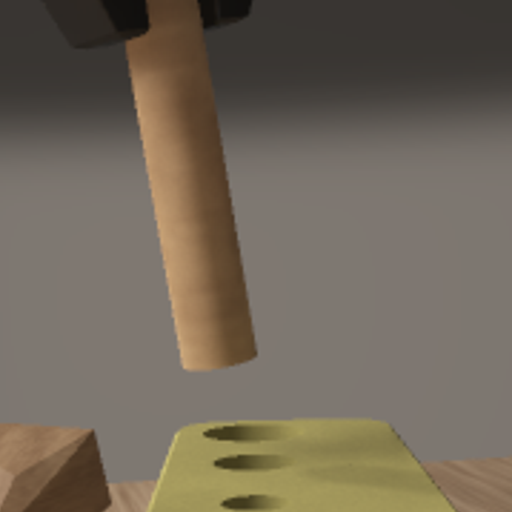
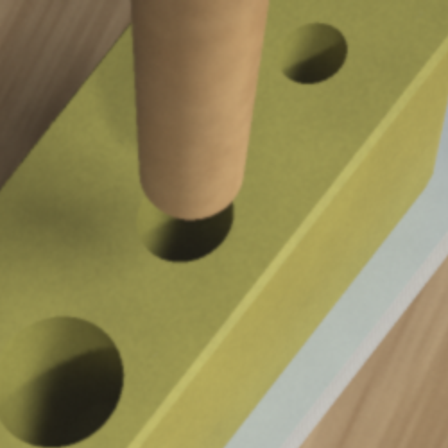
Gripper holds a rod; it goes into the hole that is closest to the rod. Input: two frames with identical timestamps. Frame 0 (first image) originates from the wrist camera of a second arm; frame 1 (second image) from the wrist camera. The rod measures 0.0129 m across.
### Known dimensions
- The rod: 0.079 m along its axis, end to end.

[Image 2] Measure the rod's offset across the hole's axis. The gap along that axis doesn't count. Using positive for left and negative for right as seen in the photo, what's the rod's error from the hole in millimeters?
-2.4 mm
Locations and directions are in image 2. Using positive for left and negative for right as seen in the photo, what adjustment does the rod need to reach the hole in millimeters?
+2.4 mm
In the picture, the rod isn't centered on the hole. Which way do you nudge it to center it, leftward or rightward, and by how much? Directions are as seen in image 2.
Leftward, 2.4 mm
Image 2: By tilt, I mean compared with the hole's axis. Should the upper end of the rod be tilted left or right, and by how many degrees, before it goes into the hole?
Left, 9.4 degrees
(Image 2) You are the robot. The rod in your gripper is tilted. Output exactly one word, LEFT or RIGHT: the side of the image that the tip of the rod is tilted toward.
LEFT
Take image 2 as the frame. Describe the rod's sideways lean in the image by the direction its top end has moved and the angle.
Right, 9.4°
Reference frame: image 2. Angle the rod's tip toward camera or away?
toward
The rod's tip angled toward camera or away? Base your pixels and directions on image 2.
away
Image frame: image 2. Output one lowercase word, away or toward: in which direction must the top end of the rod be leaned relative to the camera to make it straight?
away
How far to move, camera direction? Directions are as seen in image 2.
4.9 mm away from the camera.
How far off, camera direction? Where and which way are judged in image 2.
4.9 mm too close to the camera.
